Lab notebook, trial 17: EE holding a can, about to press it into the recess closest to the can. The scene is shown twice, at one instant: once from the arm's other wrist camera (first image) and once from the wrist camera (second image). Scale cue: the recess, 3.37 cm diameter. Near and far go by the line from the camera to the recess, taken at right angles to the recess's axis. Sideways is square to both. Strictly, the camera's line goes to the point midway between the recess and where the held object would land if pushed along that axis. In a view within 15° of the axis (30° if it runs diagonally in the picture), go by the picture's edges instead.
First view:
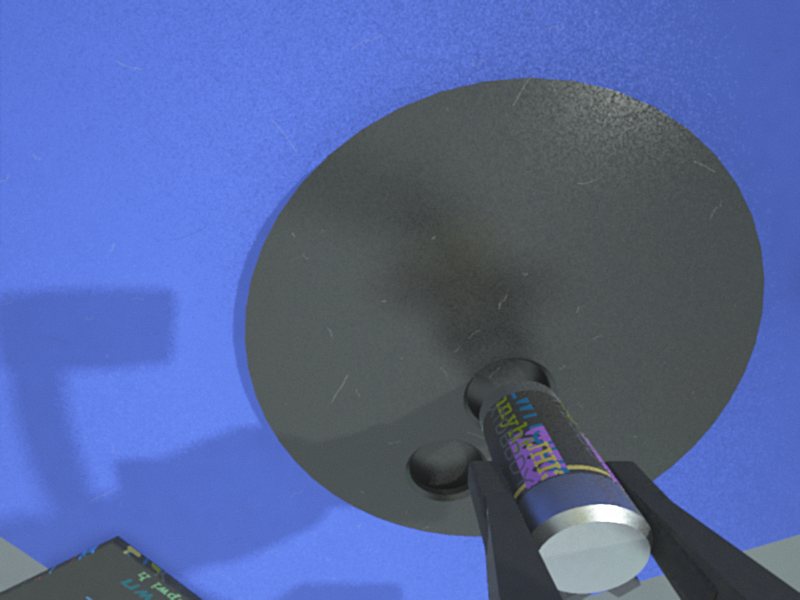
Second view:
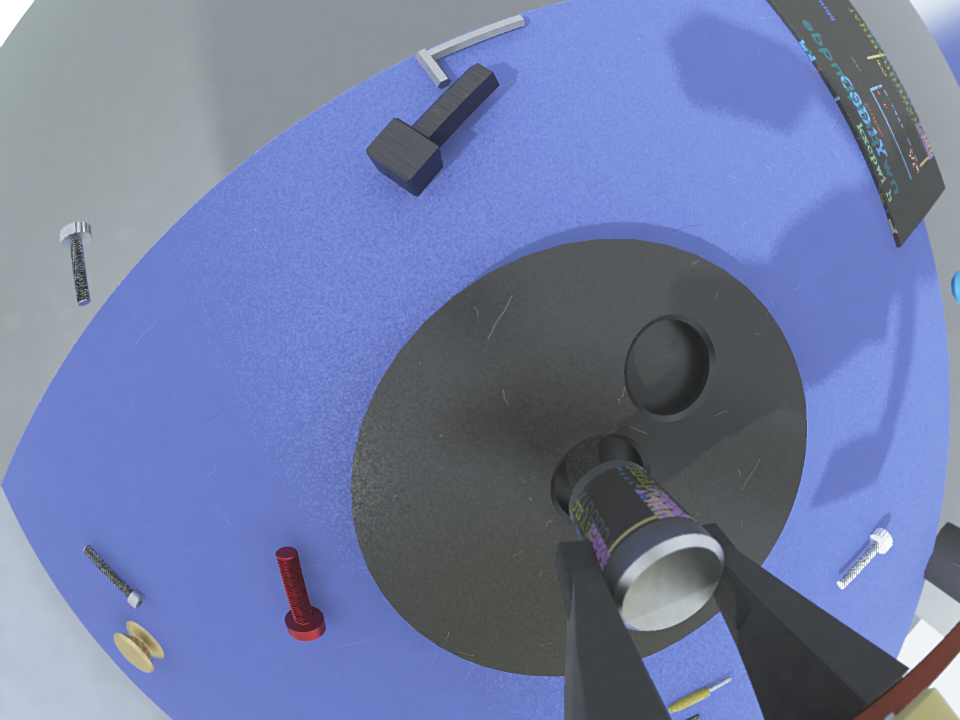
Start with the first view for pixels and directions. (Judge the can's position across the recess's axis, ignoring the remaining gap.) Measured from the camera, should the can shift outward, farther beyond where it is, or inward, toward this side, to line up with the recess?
Outward

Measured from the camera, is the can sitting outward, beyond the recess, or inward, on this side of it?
Inward

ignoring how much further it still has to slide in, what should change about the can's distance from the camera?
make it farther
